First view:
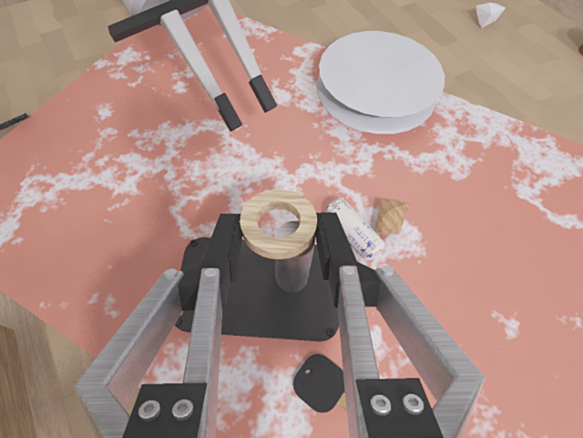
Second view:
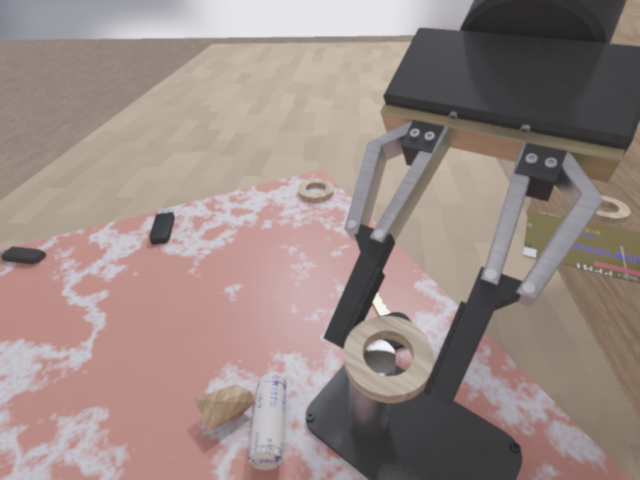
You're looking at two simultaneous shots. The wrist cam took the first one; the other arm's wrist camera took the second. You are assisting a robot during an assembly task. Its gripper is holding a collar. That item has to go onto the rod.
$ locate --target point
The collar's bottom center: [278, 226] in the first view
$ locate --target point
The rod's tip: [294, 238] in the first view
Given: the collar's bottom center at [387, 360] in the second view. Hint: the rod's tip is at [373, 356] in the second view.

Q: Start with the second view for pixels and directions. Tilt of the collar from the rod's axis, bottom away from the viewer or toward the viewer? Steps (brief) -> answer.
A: If it were straight, the collar would be seen about 35° from end-on
It's seen about 30° from end-on
Its top leans 35 - 30 = 5° toward the viewer, so its bottom points away from the viewer
Answer: Away
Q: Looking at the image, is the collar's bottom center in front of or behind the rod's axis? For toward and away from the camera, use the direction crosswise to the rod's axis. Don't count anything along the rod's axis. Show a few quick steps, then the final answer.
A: The second view: bottom at [387, 360], rod at [373, 356]
The first view: bottom at [278, 226], rod at [294, 238]
Let g be the gap along the axis, d the offset away from the second view's camera, and s the offset to the right in the second view
s ≈ 6.7 mm
In the second view it looks -0.8 mm out along the axis: 0.58 g + 0.82 d - 0.02 s = -0.8
In the first view it looks 5.5 mm out along the axis: 0.44 g - 0.79 d - 0.42 s = 5.5
Solving: g = 7.7 mm, d = -6.2 mm
Answer: In front
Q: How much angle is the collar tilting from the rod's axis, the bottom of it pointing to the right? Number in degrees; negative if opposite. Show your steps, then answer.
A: Bottom at [387, 360]
10 mm back along its center line: [388, 348]
If it were straight, that would be at [389, 346]
The difference has a component of 1.1 px to the left
At about 2.38 px/mm, that's 1.1 / 2.38 = 0.5 mm
Its top leans asin(0.5 / 10) = 3° that way, so its bottom points to the right
Answer: +3
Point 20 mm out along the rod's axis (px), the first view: [296, 220]
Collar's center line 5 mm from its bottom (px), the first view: [278, 221]
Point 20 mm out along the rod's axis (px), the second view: [375, 329]
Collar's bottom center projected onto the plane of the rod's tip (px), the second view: [386, 370]
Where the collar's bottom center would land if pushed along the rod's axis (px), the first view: [278, 233]
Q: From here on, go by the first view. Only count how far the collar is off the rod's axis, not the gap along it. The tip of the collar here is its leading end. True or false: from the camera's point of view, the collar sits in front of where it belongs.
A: False
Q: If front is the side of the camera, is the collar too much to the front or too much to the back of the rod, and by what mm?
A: Too much to the back, 2.8 mm.
